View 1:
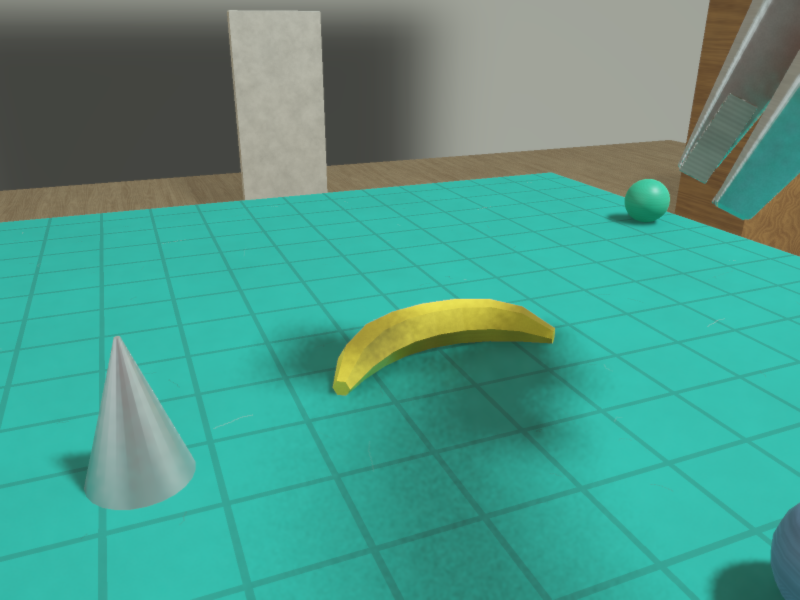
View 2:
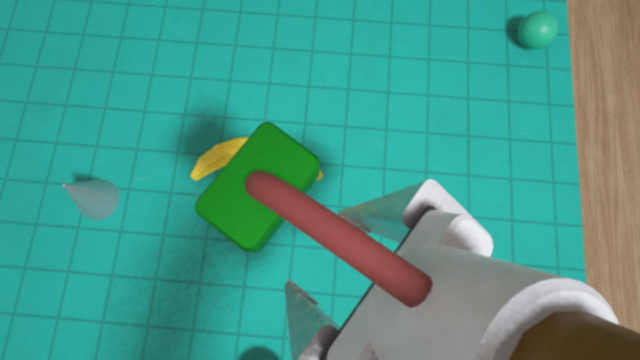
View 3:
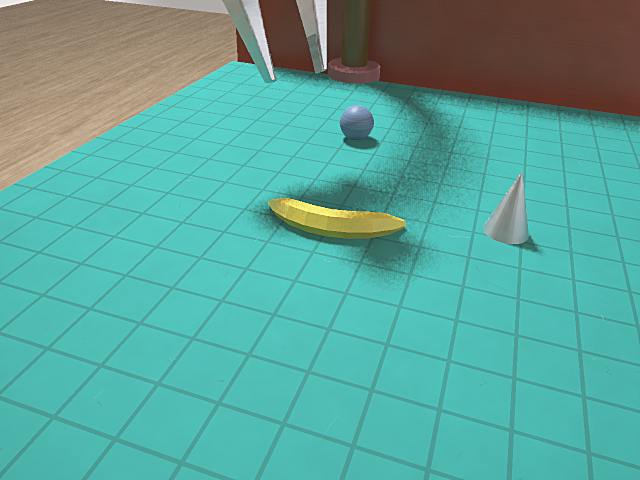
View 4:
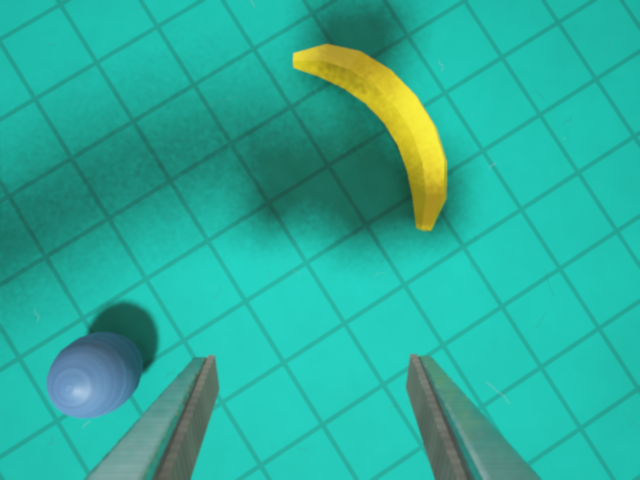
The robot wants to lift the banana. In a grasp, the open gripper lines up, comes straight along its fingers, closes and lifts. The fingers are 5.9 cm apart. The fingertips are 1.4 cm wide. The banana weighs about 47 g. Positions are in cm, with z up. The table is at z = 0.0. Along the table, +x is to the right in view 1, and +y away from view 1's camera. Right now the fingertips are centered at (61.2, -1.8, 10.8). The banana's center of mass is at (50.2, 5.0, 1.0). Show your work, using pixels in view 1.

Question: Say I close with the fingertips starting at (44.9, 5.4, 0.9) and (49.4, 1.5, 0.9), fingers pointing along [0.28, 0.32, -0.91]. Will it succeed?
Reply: Open fingertips: (342, 331) and (421, 363)
Their height above the table: 0.9 cm
Way in: clear.
The fingers overlap it by 1.6 cm from their tips.
Width at the pads: 2.5 cm
Once gripped, the pads press on it head-on.
Weight: about 47 g
Center of mass: (433, 332)
The pads can hold that.
Answer: Yes.
